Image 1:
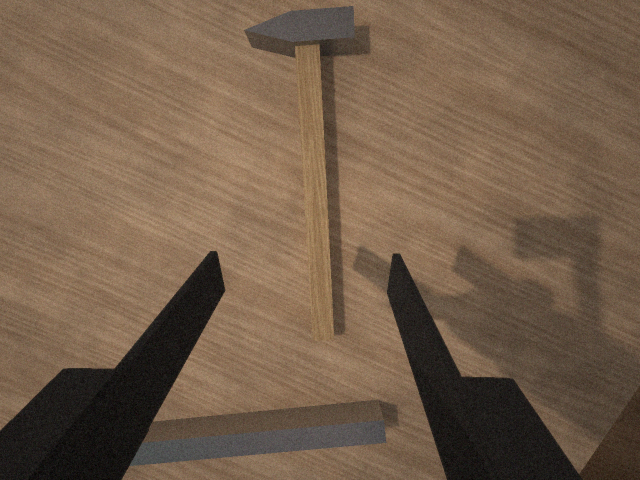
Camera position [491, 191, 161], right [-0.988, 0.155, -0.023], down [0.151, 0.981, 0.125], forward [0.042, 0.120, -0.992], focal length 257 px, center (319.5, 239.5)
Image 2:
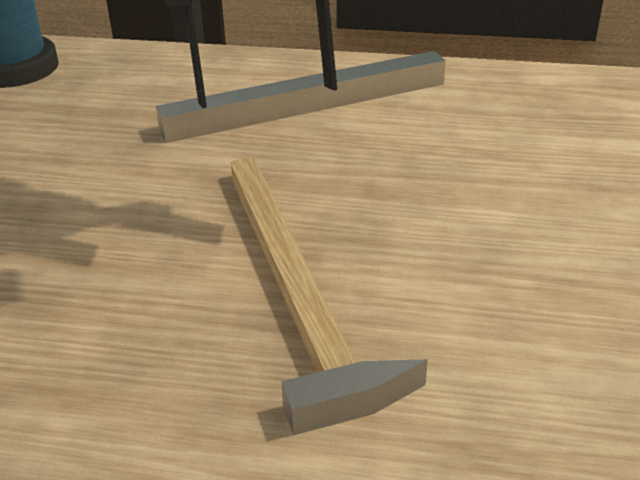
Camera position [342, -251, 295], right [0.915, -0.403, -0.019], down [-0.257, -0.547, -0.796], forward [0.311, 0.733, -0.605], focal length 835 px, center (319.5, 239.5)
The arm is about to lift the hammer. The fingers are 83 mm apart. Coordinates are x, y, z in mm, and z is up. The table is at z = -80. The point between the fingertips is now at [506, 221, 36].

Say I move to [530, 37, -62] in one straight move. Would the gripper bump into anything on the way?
Yes.

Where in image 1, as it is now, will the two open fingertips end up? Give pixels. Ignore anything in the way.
[196, 22] and [300, 21]

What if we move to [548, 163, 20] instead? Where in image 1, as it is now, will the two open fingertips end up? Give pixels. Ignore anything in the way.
[137, 171] and [290, 172]

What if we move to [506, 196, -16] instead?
[245, 218] and [366, 219]
